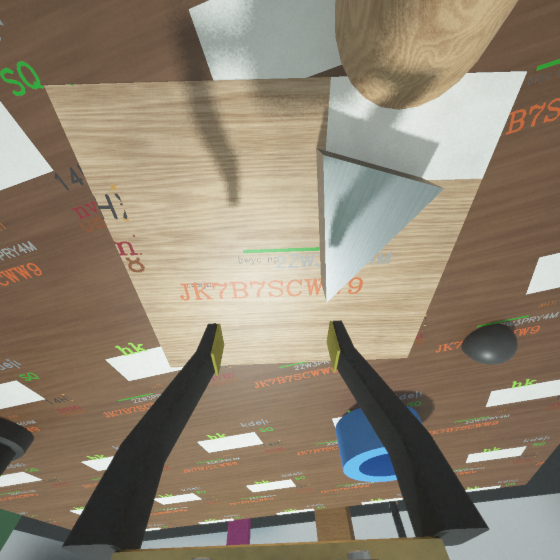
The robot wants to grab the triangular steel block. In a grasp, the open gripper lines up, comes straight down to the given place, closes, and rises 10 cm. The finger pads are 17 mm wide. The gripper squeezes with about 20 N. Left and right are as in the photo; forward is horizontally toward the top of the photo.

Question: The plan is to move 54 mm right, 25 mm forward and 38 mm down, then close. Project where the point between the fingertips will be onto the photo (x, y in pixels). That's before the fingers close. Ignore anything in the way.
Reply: (362, 255)

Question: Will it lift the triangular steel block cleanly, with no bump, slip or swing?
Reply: No

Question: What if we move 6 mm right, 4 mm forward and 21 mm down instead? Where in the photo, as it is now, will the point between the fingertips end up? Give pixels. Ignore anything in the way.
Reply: (285, 301)

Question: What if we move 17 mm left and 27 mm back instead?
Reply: (248, 364)

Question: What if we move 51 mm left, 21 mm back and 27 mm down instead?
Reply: (200, 326)

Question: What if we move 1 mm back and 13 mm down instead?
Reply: (275, 317)

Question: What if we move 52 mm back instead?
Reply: (276, 387)

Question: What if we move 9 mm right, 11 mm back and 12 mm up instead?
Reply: (292, 364)

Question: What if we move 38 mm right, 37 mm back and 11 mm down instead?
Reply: (333, 357)

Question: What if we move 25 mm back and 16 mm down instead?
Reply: (275, 342)
